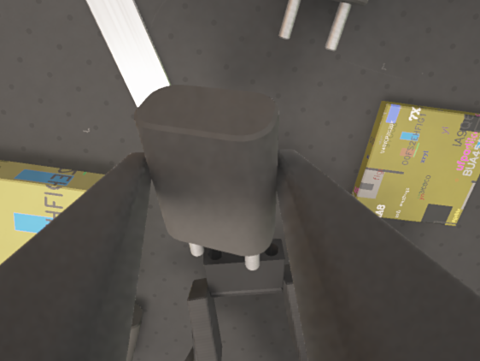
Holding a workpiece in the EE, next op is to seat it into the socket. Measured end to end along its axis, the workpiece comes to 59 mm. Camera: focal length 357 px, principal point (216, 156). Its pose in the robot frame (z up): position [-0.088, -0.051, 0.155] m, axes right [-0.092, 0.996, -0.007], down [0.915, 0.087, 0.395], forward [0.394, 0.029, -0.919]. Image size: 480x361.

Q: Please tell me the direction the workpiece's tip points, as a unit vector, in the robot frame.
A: [0.93, 0.17, -0.31]
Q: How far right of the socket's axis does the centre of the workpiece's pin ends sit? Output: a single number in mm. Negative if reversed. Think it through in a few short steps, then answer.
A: Tip at (224, 258), socket at (243, 251)
Gap along the axis ≈ 2.8 mm
Pushed straight in, it lands at (225, 262)
Its miss has a component of 19.2 px left
Scale that way ≈ 2.96 px/mm
Offset = 19.2 / 2.96 = 6.5 mm
Answer: -6.5
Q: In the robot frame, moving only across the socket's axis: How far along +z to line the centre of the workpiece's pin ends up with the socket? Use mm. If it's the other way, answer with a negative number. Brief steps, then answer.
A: Move right ≈ 6.5 mm, along [-0.19, 0.98, -0.03]
Move farther from the camera ≈ 3.7 mm, along [-0.30, -0.08, -0.95]
z: 6.5 × -0.03 + 3.7 × -0.95 = -3.7 mm
Answer: -3.7
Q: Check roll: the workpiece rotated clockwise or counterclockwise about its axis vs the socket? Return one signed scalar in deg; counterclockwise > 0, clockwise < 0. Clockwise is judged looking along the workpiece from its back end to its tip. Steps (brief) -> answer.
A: Across its tip, its midline runs from (192, 249) to (258, 266)
Matched to the socket, that would run from (189, 260) to (259, 255)
So it's rolled about 20° clockwise
Answer: -20
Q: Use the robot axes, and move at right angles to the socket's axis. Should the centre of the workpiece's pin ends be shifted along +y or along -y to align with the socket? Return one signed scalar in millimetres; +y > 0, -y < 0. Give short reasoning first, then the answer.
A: Move right ≈ 6.5 mm, along [-0.19, 0.98, -0.03]
Move farther from the camera ≈ 3.7 mm, along [-0.30, -0.08, -0.95]
y: 6.5 × 0.98 + 3.7 × -0.08 = 6.1 mm
Answer: 6.1
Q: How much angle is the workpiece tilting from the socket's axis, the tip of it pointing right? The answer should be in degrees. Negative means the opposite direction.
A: 0
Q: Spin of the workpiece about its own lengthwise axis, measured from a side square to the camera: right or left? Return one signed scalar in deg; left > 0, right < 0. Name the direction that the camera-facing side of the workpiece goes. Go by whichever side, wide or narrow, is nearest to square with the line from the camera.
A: 25
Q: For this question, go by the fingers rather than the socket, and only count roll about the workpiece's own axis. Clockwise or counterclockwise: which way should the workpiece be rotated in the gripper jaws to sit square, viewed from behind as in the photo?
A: Counterclockwise
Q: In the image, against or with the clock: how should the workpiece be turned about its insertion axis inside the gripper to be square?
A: against the clock
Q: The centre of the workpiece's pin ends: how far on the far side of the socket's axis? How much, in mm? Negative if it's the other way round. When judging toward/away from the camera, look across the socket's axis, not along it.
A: -3.7
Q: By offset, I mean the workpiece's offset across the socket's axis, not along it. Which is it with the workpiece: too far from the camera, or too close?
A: Too close to the camera, 3.7 mm.
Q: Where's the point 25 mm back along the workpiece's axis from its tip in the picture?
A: (217, 208)
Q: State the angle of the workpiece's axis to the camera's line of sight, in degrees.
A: 33
